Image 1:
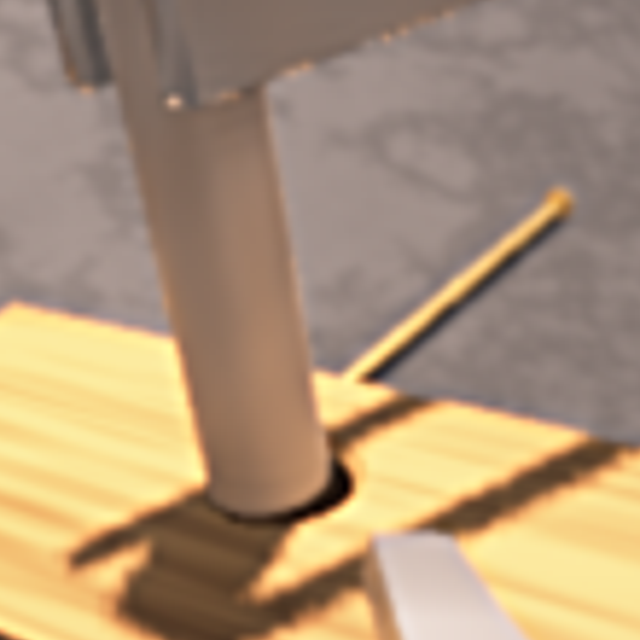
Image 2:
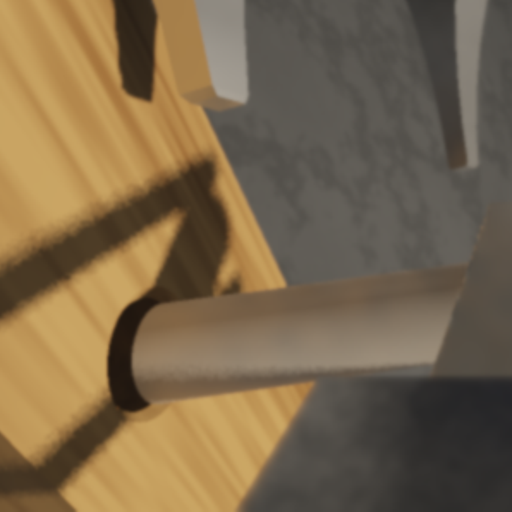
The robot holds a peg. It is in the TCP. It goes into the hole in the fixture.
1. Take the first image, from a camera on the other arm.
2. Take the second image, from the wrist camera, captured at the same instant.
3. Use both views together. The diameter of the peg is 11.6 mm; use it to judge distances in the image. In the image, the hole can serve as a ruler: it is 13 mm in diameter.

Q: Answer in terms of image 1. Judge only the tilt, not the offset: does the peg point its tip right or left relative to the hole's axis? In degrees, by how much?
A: right, 2°
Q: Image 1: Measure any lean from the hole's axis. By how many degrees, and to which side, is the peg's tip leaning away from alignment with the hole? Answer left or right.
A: 2 degrees, right
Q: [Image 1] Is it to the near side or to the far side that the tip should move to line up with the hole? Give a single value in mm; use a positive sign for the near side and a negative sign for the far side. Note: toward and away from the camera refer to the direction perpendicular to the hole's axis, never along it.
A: 0
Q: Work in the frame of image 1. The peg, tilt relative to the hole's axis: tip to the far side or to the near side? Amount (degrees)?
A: far side, 1°
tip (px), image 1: (267, 477)
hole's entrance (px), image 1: (284, 479)
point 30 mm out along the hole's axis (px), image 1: (239, 177)
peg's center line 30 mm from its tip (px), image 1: (209, 181)
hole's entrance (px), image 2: (152, 352)
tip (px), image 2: (162, 352)
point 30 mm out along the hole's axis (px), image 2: (402, 322)
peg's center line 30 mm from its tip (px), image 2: (410, 318)
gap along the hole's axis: 0 mm
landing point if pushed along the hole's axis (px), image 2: (159, 353)
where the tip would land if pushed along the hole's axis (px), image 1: (268, 480)
